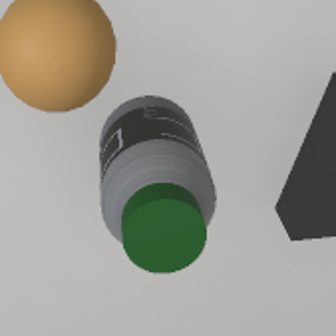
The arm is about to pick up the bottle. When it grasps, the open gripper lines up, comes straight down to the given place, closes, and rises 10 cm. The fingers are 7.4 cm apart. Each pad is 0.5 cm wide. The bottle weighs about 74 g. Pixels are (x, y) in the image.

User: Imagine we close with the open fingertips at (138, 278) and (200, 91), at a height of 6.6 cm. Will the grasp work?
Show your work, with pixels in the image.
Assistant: Way in: clear.
The fingers overlap it by 2.3 cm from their tips.
Width at the pads: 3.7 cm
Once gripped, the pads press on it about 30° from head-on.
Weight: about 74 g
Center of mass: (153, 178), 0.1 cm horizontally from the middle of where it's gripped
The pads can hold that.
Answer: Yes
